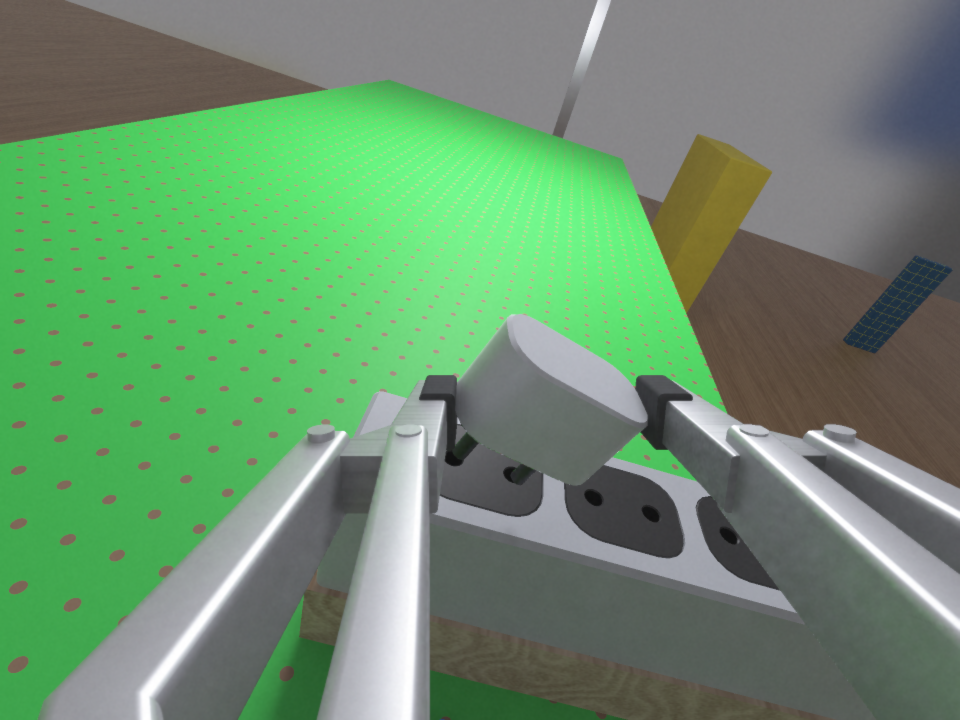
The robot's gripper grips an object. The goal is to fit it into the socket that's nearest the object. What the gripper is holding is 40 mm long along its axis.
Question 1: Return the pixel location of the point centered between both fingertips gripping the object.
x=545, y=400

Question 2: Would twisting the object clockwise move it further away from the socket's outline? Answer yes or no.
No

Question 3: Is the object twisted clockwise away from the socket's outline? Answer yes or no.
No

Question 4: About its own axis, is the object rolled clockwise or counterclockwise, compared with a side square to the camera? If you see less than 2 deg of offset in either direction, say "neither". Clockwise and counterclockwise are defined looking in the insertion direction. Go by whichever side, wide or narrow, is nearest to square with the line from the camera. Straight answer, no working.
counterclockwise

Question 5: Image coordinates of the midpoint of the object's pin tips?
x=487, y=467

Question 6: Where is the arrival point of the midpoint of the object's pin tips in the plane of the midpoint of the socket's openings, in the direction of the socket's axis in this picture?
x=477, y=492

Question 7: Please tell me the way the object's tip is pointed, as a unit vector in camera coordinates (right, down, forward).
[-0.55, 0.70, 0.46]

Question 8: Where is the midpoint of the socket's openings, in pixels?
x=483, y=466

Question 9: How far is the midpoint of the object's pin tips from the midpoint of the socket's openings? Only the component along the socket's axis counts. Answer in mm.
11 mm

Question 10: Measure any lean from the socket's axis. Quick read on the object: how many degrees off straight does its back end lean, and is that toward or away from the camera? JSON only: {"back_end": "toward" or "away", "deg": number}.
{"back_end": "away", "deg": 8}

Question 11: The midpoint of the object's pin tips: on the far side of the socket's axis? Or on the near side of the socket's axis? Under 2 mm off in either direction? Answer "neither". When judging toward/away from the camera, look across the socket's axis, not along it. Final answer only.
near side

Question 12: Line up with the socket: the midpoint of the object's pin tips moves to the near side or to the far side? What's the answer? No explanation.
far side

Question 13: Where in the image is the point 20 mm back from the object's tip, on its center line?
x=531, y=420

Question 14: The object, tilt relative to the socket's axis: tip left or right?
left

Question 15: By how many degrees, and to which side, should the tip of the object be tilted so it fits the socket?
16° to the right
